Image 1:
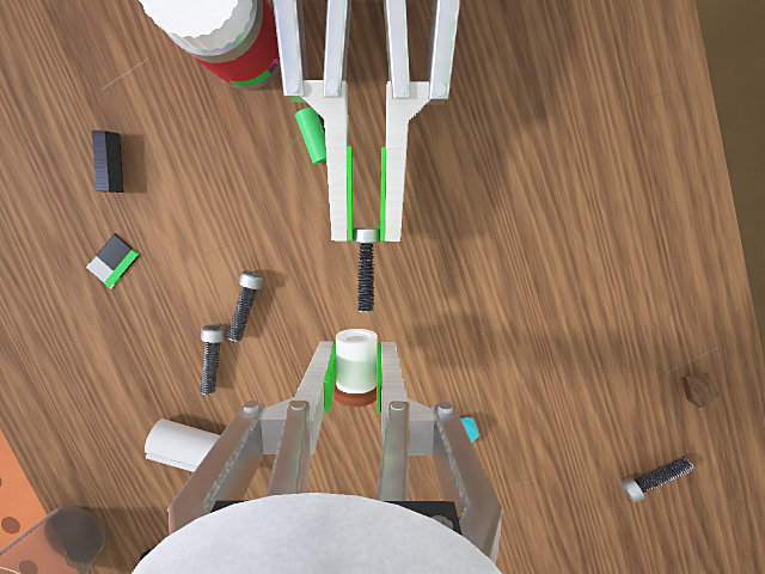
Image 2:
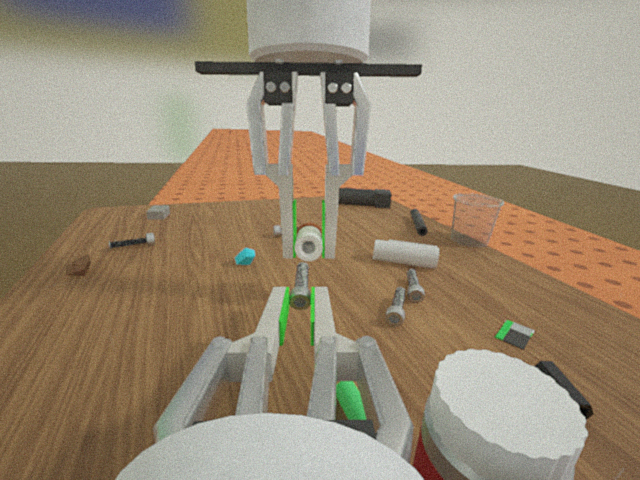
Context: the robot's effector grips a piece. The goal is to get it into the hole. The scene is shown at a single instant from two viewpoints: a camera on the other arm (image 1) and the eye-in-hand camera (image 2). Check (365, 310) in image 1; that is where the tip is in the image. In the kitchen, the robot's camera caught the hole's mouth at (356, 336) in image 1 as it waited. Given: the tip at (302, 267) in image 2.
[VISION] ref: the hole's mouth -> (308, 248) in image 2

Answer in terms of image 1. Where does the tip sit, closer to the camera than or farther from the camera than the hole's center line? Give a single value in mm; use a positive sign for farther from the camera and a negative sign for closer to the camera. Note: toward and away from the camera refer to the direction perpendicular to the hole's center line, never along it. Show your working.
Image 1: tip at (365, 310), hole at (356, 336)
Image 2: tip at (302, 267), hole at (308, 248)
Let g be the gap along the axis, d the offset away from image 1's camera, and s the offset to the right in image 1
s ≈ 4.1 mm
In image 1 it looks 11.3 mm out along the axis: 0.93 g + 0.37 d = 11.3
In image 2 it looks 12.4 mm out along the axis: 0.32 g + 0.94 d + 0.1 s = 12.4
Solving: g = 8.2 mm, d = 10.0 mm
So: +10.0

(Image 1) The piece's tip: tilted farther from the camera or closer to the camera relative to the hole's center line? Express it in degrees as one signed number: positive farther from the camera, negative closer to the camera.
-9

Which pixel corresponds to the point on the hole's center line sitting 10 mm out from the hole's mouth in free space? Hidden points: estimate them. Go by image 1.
(356, 314)

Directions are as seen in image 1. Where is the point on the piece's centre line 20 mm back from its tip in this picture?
(366, 266)

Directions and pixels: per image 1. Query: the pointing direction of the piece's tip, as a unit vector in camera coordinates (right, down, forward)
[-0.01, 1.00, 0.10]

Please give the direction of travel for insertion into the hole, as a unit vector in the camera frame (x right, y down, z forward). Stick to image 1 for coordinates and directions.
[-0.01, 0.97, 0.25]

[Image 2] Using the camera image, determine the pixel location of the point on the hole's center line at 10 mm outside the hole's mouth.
(308, 253)

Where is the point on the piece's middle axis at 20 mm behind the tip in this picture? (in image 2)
(301, 284)

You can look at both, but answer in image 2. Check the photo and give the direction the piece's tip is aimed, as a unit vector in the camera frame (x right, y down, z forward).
[-0.01, -0.44, 0.90]

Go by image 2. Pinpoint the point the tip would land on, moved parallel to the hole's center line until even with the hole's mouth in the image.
(303, 262)

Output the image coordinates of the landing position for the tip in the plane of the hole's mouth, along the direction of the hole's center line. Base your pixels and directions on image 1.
(365, 327)

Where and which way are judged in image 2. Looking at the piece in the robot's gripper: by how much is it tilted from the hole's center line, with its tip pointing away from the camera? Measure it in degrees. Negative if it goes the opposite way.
-9

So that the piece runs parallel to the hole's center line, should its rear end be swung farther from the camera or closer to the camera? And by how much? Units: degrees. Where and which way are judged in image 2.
9 degrees closer
